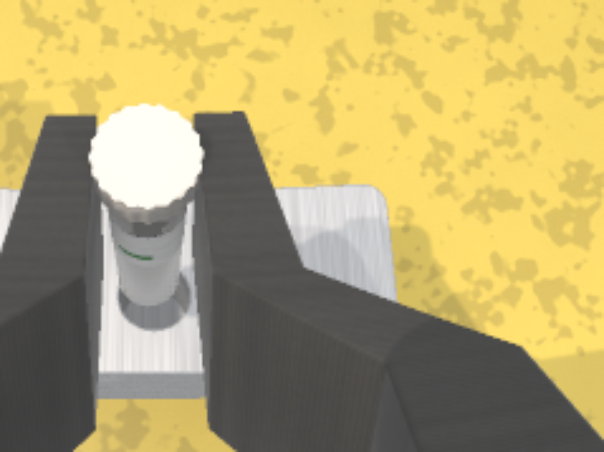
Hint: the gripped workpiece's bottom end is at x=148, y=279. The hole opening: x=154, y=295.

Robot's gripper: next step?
It's lined up and straight, so push it straight in.
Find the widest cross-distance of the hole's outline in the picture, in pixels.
71 px
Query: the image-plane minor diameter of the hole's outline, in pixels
67 px
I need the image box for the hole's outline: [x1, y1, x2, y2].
[118, 262, 189, 329]
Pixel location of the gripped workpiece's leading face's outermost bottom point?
x=148, y=304
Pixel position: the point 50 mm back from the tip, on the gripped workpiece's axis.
x=146, y=176
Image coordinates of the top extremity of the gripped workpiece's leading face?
x=148, y=254
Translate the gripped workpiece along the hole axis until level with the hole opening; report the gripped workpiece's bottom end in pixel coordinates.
x=148, y=299
